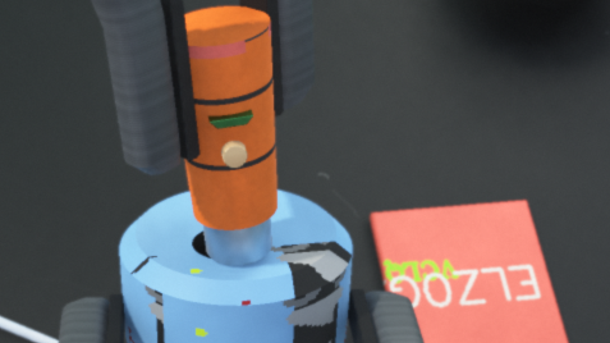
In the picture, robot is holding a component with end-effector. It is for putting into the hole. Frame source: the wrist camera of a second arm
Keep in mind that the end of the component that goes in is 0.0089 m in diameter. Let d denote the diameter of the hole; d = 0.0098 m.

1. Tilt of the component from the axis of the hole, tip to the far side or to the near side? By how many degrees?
Far side, 3.2 degrees

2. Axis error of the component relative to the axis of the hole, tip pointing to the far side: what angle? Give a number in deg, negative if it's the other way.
+3.2

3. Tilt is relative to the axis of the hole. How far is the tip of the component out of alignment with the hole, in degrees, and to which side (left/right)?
5.1 degrees, right

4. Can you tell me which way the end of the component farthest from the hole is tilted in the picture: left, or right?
Left

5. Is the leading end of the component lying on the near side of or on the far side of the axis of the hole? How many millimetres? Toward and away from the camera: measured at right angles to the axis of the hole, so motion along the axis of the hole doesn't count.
Near side, 3 mm

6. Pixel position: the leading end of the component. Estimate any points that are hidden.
(239, 248)

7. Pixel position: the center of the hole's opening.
(227, 242)

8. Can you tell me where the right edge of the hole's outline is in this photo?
(263, 242)

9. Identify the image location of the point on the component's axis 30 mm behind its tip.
(217, 28)

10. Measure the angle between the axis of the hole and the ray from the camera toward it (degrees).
61.5 degrees

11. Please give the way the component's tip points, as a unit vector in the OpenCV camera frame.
[0.12, 0.79, 0.60]

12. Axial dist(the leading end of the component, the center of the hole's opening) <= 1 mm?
Yes

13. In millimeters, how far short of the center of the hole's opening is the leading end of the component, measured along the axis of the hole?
1 mm

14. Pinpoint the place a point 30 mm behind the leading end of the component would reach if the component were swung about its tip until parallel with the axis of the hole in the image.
(240, 22)

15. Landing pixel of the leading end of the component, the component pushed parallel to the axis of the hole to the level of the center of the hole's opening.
(239, 252)
